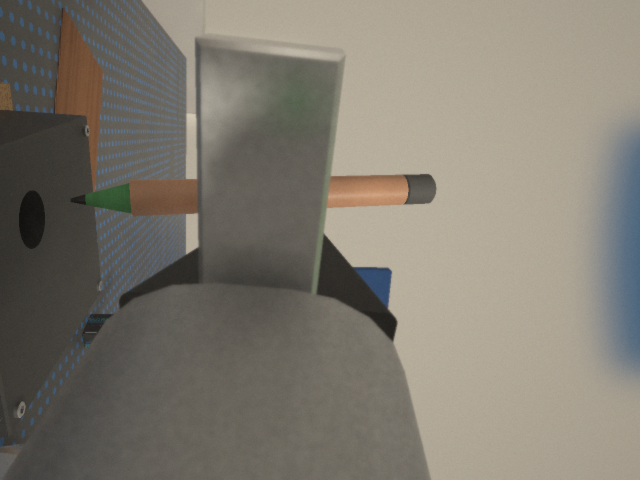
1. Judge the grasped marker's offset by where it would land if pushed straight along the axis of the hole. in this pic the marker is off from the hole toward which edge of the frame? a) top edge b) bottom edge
a
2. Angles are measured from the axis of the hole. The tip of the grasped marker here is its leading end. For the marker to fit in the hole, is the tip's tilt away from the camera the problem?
No
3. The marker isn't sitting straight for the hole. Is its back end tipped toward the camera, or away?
Away
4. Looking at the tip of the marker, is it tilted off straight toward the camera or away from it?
Toward
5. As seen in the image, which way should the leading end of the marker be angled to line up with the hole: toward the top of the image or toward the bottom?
top
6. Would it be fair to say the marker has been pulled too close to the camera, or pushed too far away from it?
pulled
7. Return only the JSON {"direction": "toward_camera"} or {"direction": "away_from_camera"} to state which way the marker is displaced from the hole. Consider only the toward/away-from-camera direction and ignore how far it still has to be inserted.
{"direction": "toward_camera"}
